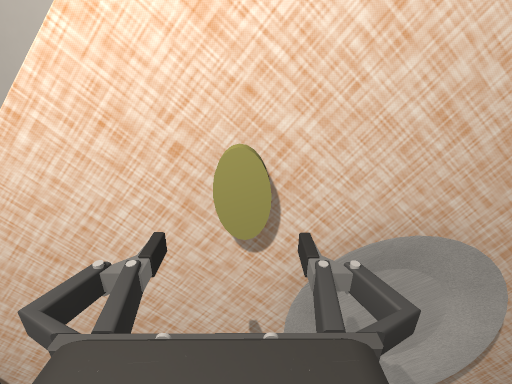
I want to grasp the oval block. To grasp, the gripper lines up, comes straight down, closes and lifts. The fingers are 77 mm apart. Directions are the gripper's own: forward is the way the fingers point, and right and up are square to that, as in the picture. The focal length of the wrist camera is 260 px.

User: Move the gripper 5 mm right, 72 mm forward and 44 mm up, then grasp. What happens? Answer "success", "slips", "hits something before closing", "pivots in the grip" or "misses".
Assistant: slips

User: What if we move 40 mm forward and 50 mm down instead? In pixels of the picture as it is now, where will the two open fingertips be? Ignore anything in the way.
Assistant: (188, 266) and (285, 266)

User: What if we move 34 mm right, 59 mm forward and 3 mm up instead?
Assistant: (231, 196) and (328, 197)

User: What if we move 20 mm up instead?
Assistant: (162, 211) and (301, 212)

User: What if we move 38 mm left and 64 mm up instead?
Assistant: (72, 129) and (231, 131)

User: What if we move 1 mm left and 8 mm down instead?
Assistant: (165, 253) and (295, 253)

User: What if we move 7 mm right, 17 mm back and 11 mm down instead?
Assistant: (172, 277) and (314, 277)

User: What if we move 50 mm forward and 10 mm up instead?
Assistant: (185, 192) and (288, 193)

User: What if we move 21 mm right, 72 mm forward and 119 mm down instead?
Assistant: (222, 301) and (297, 301)
